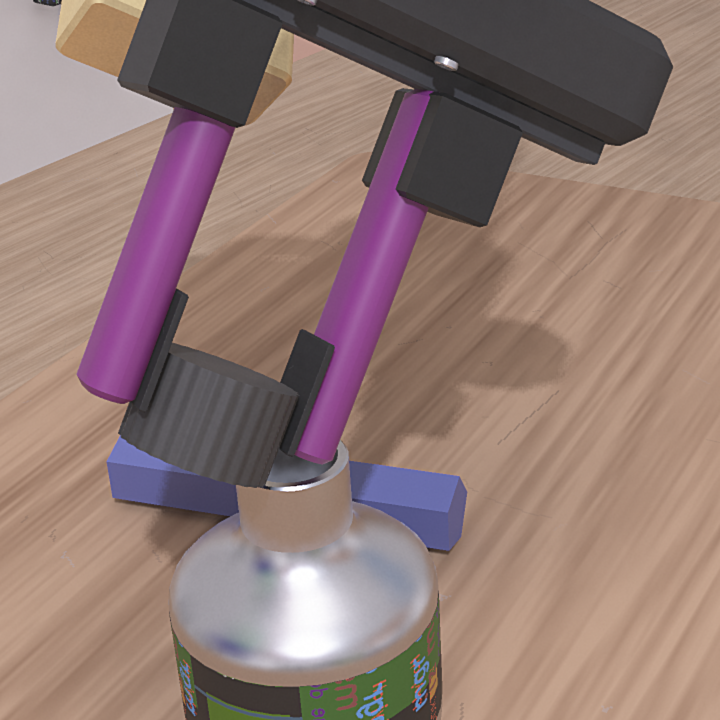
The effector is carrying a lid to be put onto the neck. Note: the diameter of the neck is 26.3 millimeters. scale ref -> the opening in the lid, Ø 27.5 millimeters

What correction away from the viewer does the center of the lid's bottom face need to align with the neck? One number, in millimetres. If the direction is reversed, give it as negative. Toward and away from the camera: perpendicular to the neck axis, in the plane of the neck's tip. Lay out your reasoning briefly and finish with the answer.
Leading end at [192, 457], neck at [290, 456]
Gap along the axis ≈ 11.5 mm
Pushed straight on, it lands at [198, 502]
Its miss has a component of 34.5 px toward the viewer
Scale that way ≈ 2.47 px/mm
Offset = 34.5 / 2.47 = 14.0 mm
=> 14.0
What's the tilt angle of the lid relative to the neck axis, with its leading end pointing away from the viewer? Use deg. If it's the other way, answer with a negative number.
-22
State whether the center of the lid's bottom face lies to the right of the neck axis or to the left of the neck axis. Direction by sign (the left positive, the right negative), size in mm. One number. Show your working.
Leading end at [192, 457], neck at [290, 456]
Gap along the axis ≈ 11.5 mm
Pushed straight on, it lands at [198, 502]
Its miss has a component of 97.4 px to the left
Scale that way ≈ 4.51 px/mm
Offset = 97.4 / 4.51 = 21.6 mm
=> 21.6
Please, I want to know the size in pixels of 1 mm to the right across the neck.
4.4
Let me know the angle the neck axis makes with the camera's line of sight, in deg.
57°
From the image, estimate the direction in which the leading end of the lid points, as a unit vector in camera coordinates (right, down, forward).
[-0.36, 0.93, 0.07]
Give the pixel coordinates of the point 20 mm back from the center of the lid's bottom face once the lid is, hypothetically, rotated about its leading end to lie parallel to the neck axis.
[181, 376]
